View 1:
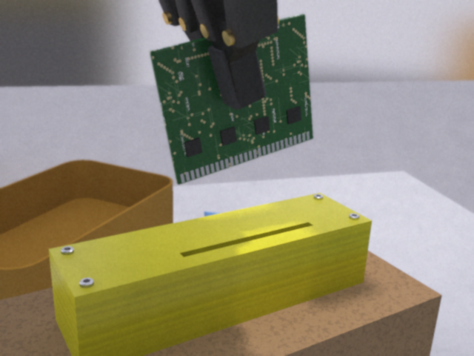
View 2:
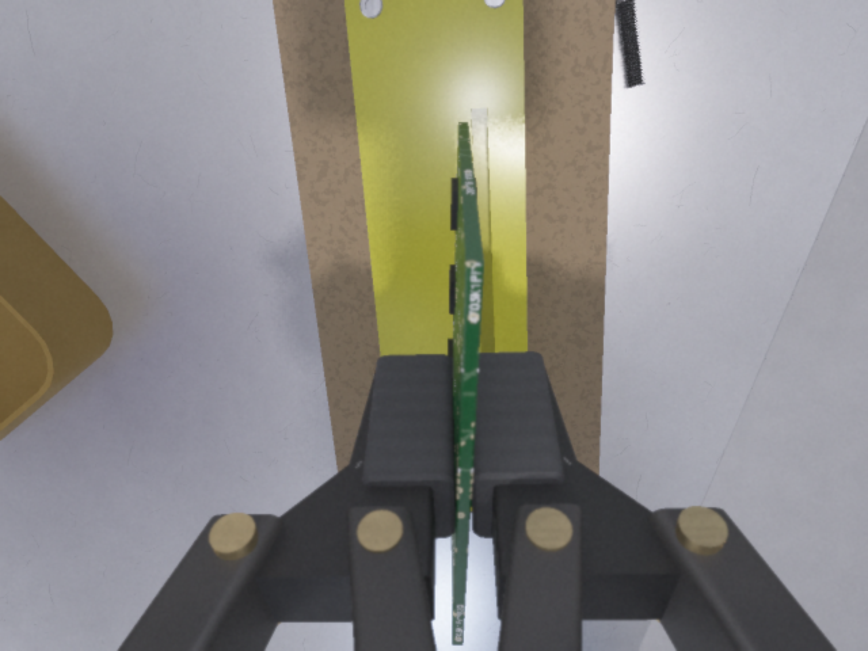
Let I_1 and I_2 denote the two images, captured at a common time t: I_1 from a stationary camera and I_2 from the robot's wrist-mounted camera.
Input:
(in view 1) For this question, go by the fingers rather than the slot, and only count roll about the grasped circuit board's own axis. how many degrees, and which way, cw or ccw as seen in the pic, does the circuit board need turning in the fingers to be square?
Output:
3° ccw

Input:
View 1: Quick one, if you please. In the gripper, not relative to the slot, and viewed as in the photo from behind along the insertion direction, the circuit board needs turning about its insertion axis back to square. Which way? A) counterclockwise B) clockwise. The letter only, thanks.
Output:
A

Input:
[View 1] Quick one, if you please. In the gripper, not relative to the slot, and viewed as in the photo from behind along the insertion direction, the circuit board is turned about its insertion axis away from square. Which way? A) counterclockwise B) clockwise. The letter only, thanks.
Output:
B

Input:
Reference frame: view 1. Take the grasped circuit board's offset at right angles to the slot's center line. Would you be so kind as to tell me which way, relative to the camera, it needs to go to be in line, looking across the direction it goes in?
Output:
Toward the camera

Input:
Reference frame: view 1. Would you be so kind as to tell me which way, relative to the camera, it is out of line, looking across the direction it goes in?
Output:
Away from the camera

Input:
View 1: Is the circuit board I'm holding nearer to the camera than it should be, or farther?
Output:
It's farther than it should be.

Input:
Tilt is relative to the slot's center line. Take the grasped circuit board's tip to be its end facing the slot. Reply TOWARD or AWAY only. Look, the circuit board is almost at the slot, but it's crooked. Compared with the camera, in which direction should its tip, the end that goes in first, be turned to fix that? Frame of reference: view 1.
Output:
TOWARD

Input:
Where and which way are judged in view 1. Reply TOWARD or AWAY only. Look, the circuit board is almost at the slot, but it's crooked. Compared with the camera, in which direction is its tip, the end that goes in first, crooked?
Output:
AWAY

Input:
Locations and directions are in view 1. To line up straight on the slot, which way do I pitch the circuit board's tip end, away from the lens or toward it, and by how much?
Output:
Toward the lens, 8°

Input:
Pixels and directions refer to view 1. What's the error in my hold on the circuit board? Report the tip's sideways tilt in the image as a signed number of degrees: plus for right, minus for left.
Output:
9°

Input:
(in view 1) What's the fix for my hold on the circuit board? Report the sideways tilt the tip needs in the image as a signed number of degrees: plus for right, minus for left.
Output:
-9°

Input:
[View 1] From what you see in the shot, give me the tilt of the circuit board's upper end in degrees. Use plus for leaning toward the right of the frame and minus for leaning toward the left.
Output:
-9°

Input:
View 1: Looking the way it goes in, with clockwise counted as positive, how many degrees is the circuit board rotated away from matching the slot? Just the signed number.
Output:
+5

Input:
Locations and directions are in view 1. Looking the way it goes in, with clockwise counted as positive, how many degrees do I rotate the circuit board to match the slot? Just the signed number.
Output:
-5

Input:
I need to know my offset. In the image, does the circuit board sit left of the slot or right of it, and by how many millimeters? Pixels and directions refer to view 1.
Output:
Left of it, 2.5 mm

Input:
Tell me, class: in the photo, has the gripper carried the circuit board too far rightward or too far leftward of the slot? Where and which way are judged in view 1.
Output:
It has carried it too far leftward.

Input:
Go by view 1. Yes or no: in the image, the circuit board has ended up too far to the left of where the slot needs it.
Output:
Yes
